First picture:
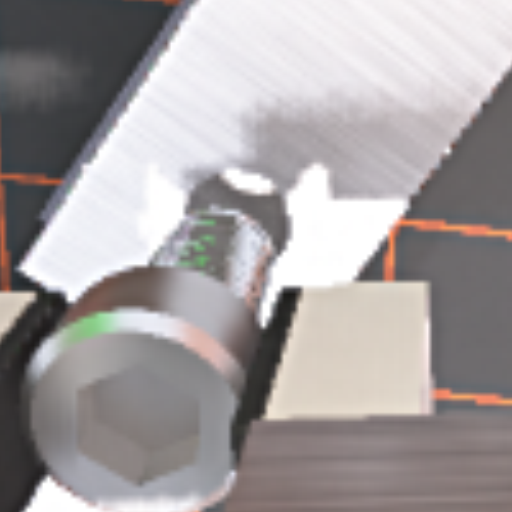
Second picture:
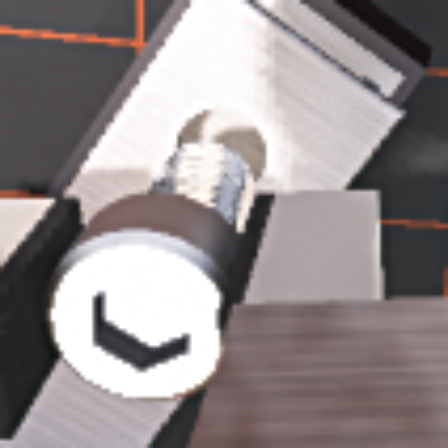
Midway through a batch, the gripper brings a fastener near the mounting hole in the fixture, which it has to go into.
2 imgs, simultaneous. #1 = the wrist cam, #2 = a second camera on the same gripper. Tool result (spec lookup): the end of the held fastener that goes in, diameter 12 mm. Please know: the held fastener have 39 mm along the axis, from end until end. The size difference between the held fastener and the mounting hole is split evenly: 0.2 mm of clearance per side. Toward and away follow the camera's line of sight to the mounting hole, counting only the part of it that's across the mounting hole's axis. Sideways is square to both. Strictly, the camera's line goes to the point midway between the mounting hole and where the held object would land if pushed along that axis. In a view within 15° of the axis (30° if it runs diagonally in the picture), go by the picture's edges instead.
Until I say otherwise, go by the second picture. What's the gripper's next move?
It's lined up and straight, so guide it straight in.
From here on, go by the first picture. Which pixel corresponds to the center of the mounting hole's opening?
(237, 225)
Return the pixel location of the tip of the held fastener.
(220, 258)
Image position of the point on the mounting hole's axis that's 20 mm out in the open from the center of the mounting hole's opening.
(206, 286)
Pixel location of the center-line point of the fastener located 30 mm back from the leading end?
(161, 378)
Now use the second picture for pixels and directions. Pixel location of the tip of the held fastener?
(208, 182)
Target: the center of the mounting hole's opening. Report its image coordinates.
(221, 151)
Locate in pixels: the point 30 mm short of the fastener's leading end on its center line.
(160, 284)
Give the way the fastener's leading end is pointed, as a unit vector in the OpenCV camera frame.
[-0.08, -0.41, 0.91]
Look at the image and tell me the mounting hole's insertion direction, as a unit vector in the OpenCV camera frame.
[-0.08, -0.42, 0.91]
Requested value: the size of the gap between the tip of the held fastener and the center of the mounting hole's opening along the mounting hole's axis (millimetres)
11.7 mm
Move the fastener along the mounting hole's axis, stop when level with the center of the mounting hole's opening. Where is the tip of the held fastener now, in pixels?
(221, 152)
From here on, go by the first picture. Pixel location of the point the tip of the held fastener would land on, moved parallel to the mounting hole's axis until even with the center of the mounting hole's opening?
(237, 224)
